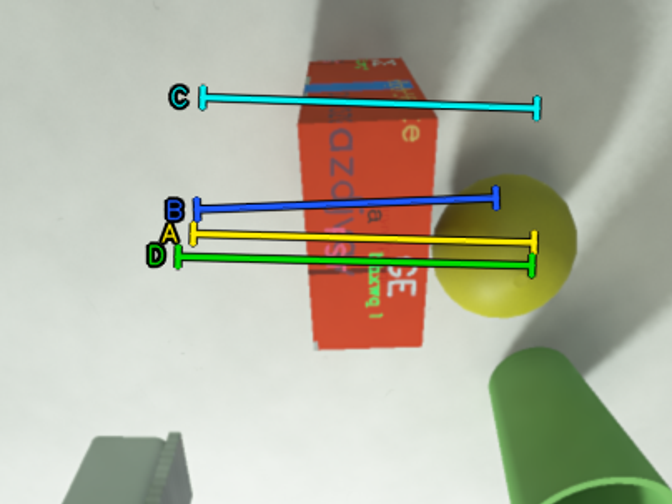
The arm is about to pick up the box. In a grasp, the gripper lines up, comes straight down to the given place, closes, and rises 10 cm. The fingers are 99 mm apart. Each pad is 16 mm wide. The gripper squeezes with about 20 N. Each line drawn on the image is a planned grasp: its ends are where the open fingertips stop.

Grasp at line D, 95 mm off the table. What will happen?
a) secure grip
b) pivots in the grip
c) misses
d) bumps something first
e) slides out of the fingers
c
